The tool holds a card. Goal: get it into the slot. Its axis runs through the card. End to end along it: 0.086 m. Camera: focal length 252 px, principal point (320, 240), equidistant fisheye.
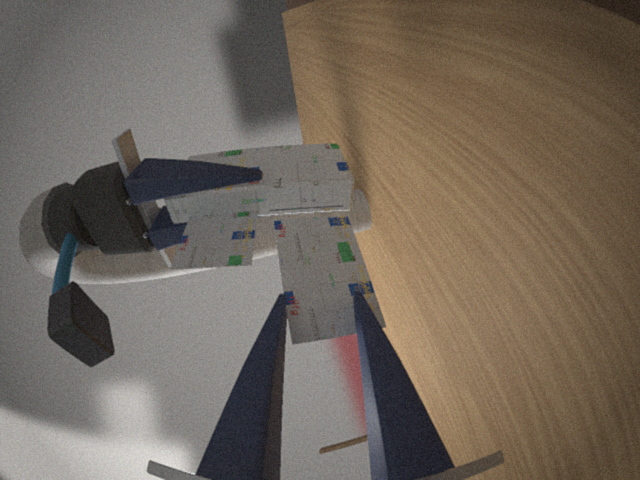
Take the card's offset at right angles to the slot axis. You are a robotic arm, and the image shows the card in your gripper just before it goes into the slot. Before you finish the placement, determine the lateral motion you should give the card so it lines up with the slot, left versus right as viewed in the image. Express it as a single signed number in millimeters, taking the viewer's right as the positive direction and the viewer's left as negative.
-2.5 mm
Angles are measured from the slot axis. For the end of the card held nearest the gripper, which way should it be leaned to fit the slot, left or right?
left
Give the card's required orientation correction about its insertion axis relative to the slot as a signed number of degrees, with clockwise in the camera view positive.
-6°
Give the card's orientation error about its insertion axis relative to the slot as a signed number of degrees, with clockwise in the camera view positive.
6°
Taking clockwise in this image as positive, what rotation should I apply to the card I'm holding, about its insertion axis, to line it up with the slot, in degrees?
-6°
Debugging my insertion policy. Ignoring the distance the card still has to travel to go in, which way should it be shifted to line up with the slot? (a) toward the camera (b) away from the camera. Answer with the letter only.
a
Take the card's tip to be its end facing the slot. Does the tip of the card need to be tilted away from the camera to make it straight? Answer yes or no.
yes
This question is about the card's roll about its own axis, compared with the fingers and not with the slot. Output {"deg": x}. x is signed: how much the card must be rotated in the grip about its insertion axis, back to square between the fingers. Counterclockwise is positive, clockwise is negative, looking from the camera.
{"deg": 10}
